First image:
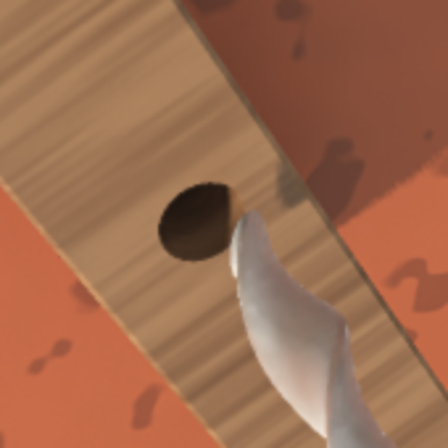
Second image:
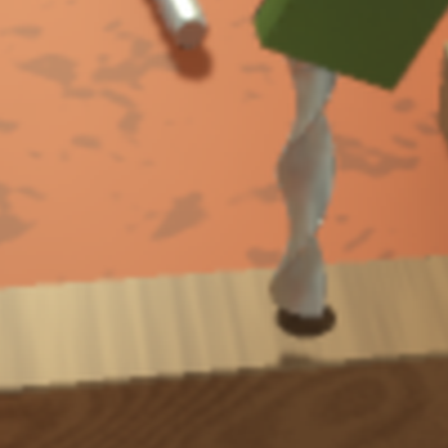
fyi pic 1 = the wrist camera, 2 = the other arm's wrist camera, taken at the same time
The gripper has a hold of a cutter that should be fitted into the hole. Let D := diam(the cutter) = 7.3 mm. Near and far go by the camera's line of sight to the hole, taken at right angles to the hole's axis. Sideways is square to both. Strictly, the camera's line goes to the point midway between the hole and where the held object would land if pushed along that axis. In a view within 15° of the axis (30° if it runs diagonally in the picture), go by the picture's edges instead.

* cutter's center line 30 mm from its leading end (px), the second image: [309, 106]

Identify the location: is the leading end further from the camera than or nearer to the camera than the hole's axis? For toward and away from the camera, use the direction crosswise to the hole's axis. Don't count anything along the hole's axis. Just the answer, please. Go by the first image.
further

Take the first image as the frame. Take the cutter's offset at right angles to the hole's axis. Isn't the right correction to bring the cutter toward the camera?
Yes
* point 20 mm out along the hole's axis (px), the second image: [309, 194]

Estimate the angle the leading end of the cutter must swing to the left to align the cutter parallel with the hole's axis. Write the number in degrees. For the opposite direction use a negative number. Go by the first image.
1
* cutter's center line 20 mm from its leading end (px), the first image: [345, 414]
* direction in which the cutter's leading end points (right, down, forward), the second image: [-0.08, 0.80, 0.60]
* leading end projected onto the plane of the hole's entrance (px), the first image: [231, 219]
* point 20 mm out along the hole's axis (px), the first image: [295, 381]
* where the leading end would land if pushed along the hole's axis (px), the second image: [296, 329]
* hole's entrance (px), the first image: [202, 222]
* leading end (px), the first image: [248, 247]

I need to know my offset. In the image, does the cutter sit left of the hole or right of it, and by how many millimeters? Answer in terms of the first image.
Right of it, 2.3 mm

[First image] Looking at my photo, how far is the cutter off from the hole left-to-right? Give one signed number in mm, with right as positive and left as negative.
+2.3 mm
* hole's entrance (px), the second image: [305, 318]
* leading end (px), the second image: [296, 305]

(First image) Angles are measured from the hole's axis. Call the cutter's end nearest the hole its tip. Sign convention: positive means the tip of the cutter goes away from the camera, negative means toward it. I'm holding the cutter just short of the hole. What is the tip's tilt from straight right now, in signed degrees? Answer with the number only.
2

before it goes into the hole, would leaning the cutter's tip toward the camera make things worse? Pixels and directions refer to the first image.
no

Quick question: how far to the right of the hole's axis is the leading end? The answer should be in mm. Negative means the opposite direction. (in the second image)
-1.2

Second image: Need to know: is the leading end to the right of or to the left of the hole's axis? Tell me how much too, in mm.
left, 1.2 mm
